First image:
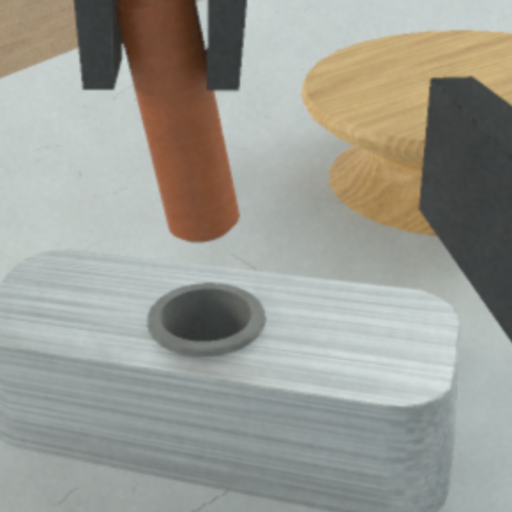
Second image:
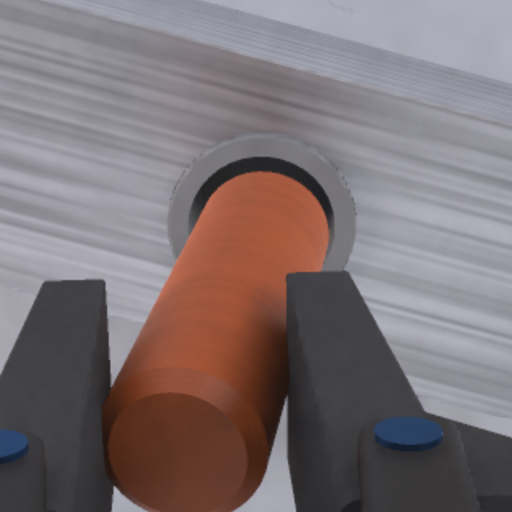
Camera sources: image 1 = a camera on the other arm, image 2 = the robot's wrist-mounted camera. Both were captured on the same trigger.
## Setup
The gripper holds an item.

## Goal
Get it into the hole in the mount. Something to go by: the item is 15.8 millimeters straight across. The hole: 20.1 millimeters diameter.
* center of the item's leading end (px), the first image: (205, 226)
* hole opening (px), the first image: (205, 314)
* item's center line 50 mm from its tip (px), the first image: (157, 13)
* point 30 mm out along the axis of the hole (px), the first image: (195, 193)
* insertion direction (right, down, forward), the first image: [0.11, 0.91, 0.41]
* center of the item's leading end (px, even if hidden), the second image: (265, 228)
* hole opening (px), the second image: (261, 227)
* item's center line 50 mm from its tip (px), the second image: (189, 423)
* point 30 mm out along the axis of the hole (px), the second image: (254, 307)
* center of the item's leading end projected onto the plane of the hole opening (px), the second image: (268, 185)
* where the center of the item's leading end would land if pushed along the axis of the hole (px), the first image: (210, 298)
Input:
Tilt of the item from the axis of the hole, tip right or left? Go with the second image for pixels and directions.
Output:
right
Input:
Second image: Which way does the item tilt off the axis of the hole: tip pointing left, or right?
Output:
right
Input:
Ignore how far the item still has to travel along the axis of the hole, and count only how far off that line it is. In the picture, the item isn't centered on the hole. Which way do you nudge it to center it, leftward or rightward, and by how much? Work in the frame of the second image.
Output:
Leftward, 0.6 mm
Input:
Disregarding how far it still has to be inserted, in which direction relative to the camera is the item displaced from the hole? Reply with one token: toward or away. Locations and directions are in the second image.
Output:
toward
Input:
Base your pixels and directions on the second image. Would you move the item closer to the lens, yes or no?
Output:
No
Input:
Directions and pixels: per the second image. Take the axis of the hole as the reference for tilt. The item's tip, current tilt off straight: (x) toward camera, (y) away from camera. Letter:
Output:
x
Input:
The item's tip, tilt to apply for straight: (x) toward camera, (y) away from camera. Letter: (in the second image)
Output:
y
